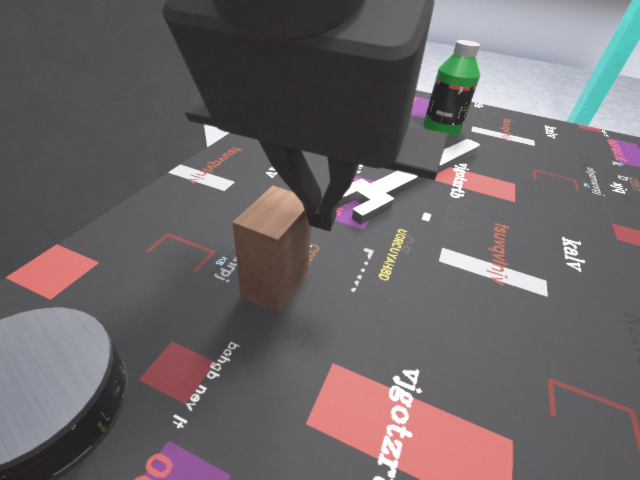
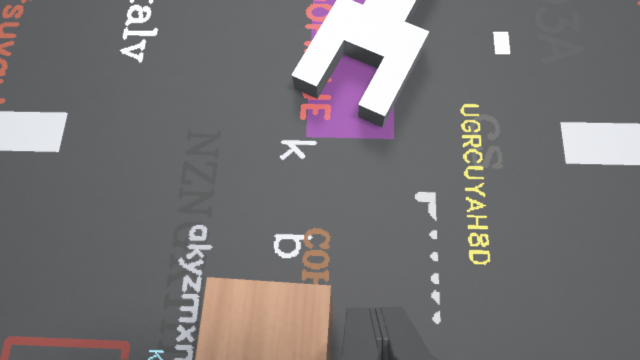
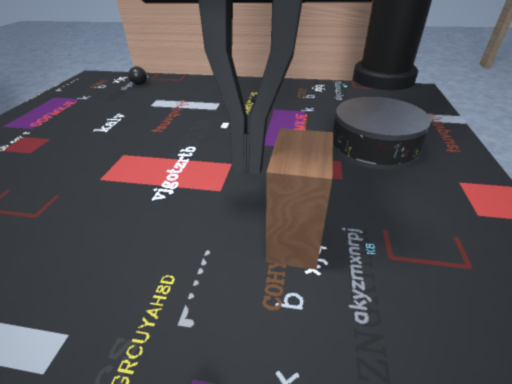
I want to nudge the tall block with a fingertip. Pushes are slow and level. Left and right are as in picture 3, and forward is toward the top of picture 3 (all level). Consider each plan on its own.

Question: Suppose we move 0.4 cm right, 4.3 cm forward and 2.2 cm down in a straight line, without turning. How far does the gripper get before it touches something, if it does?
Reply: All the way

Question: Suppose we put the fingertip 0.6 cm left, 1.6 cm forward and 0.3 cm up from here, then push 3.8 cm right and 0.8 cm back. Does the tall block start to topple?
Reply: Yes

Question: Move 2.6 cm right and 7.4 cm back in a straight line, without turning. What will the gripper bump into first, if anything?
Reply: The tall block

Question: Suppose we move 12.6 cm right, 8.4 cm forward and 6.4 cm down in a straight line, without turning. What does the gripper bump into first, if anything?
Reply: The tall block

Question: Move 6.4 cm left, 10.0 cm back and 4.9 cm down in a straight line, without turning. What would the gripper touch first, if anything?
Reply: Nothing

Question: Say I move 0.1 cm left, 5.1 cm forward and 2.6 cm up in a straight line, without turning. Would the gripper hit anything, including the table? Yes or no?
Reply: No
